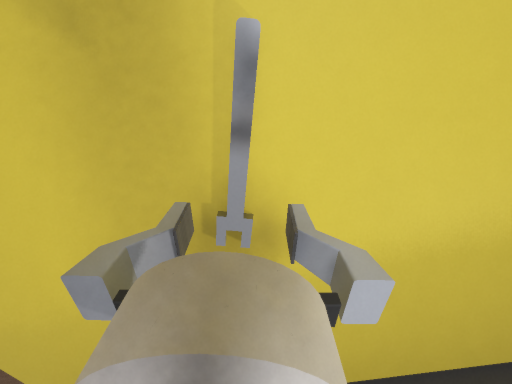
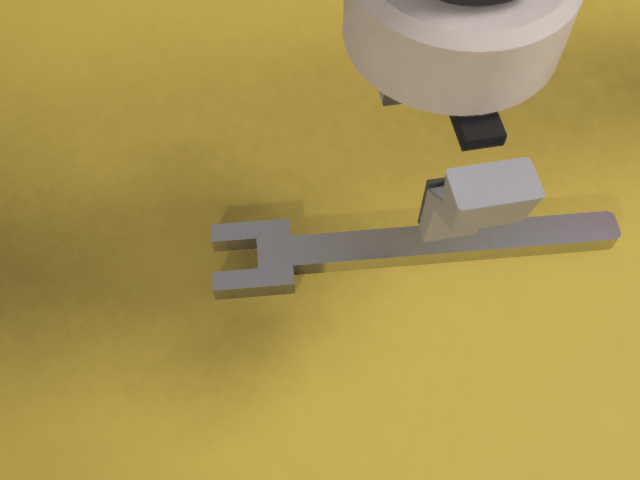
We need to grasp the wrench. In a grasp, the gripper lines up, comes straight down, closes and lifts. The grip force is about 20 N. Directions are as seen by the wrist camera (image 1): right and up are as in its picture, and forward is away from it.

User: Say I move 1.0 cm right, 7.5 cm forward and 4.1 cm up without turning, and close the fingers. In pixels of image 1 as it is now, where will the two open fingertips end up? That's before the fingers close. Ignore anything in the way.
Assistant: (224, 166) and (286, 167)

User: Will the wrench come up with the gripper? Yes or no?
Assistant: Yes
